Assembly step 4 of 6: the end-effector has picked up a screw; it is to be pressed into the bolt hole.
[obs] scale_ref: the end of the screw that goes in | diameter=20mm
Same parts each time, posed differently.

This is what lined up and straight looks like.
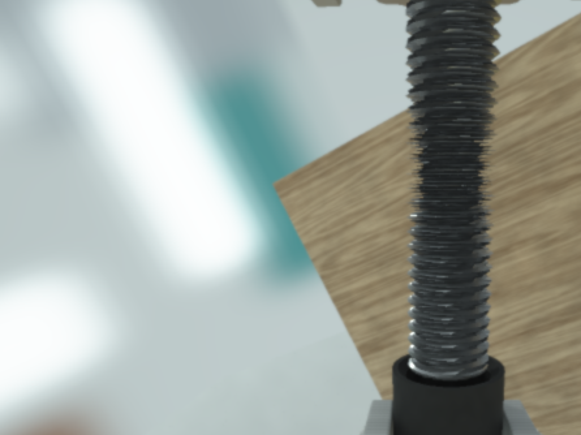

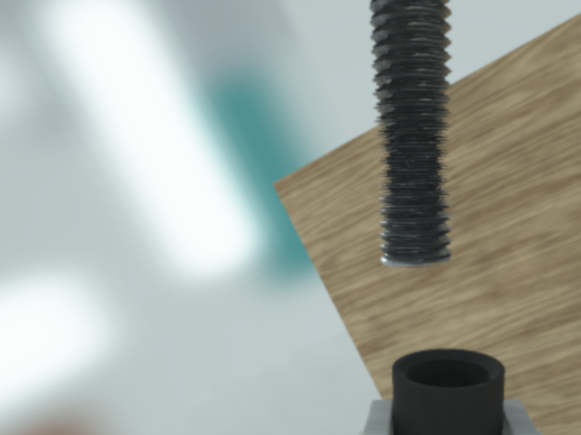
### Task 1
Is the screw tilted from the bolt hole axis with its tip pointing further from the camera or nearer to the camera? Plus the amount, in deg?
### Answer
1° further
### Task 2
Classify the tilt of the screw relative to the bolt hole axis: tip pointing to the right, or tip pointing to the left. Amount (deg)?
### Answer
1° right
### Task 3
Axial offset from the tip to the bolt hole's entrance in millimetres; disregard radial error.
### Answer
22.5 mm

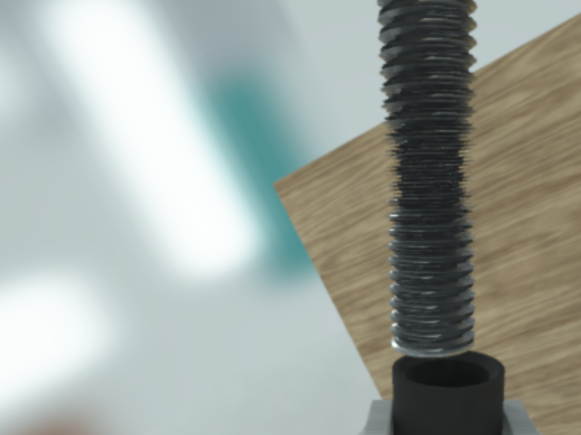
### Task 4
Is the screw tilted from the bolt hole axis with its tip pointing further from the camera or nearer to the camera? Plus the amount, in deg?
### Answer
0°
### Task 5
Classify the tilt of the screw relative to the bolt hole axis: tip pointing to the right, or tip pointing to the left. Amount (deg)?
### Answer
1° right
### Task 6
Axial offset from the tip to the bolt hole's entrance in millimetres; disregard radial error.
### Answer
7.3 mm

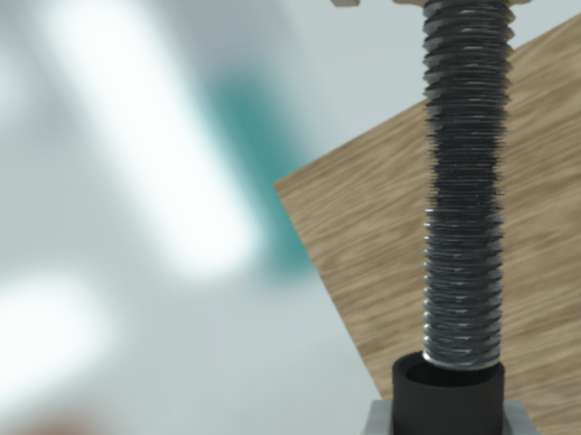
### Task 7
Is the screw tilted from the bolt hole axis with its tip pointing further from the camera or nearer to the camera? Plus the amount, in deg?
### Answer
0°
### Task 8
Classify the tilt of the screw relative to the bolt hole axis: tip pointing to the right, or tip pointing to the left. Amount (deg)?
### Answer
0°
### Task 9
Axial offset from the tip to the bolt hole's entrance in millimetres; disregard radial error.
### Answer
1.1 mm

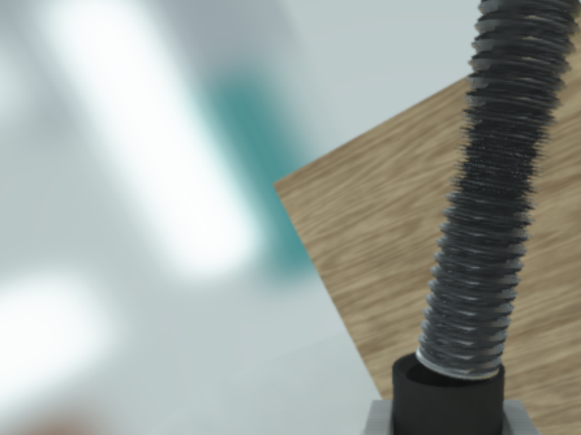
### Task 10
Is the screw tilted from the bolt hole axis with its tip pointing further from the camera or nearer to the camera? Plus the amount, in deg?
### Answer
2° further
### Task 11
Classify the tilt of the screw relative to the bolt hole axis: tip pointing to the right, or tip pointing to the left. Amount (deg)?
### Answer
10° left
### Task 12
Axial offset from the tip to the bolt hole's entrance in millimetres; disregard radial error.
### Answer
4.2 mm

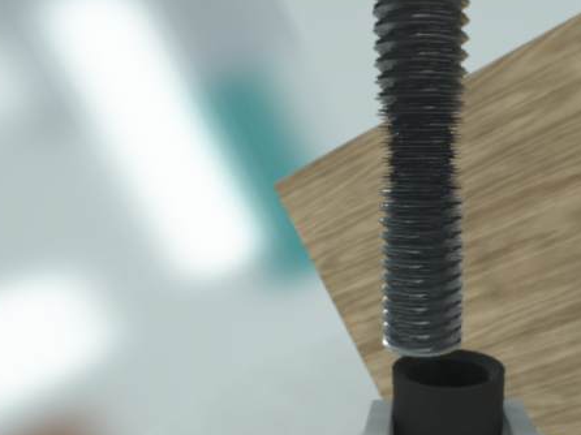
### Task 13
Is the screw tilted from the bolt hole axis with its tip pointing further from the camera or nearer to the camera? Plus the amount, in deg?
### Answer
2° further
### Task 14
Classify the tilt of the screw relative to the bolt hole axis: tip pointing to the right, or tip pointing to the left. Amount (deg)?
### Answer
0°
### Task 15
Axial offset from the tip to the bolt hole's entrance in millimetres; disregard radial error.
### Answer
5.8 mm

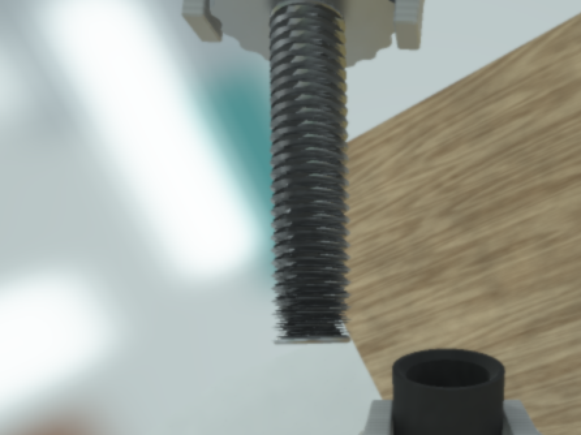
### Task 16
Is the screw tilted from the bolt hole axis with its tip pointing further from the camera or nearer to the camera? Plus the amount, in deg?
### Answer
19° nearer
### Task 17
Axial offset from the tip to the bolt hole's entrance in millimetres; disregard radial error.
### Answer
4.8 mm

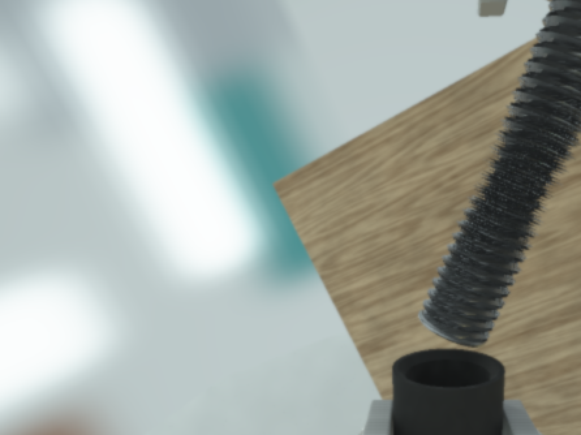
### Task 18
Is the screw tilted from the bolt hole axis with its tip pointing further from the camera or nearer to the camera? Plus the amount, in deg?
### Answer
2° further
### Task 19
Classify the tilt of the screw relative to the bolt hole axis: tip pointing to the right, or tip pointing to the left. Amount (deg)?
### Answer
22° left
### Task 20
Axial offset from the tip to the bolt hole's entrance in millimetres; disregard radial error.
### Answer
6.0 mm
